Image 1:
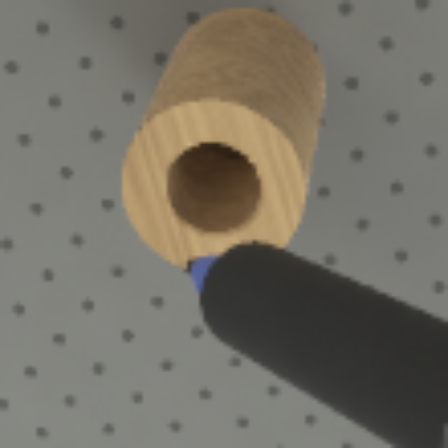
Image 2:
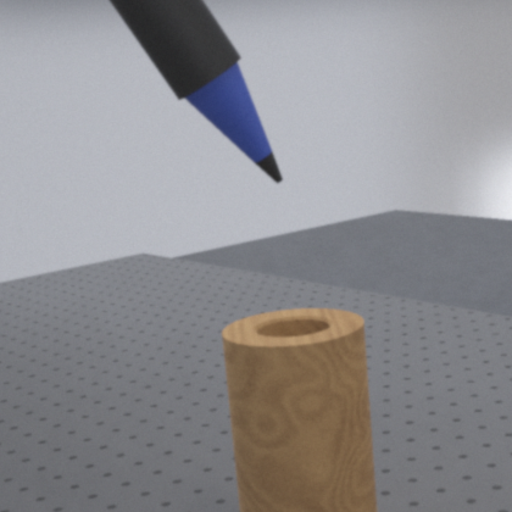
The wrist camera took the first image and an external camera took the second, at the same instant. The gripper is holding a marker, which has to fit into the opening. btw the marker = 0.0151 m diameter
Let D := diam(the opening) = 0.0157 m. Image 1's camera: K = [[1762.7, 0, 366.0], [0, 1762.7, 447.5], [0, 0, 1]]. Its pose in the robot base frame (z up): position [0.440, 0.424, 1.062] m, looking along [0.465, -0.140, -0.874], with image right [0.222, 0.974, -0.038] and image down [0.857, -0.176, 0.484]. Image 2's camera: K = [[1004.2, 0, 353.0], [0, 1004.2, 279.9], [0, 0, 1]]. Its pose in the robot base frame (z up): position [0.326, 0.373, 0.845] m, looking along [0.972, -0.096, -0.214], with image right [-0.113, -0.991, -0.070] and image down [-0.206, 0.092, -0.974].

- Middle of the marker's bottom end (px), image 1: (190, 264)
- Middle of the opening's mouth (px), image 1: (213, 189)
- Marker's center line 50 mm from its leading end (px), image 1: (326, 334)
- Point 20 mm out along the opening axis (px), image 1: (198, 235)
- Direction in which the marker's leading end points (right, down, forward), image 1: [-0.42, -0.27, 0.87]
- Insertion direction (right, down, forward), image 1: [0.04, -0.48, 0.87]
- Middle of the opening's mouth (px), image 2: (293, 326)
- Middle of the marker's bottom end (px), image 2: (280, 181)
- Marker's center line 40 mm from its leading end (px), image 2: (164, 12)
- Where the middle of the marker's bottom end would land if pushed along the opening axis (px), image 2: (292, 326)
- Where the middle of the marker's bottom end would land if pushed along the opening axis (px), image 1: (214, 190)

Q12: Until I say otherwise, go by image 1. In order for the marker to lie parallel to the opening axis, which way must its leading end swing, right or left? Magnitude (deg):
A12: Right, 21.7°

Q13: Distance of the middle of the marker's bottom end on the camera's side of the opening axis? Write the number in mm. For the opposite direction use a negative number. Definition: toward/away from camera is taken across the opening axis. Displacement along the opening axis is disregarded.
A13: 0

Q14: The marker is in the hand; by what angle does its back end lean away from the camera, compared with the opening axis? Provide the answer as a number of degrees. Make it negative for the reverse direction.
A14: -20.6

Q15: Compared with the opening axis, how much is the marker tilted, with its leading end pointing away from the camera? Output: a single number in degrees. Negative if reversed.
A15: 20.6

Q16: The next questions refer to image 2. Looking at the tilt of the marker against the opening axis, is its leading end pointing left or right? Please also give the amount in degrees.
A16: Right, 28.9°

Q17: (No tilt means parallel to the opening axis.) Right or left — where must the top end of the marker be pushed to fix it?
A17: It must be pushed to the right.

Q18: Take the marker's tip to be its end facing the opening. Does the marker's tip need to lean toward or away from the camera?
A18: It needs to lean toward the camera.
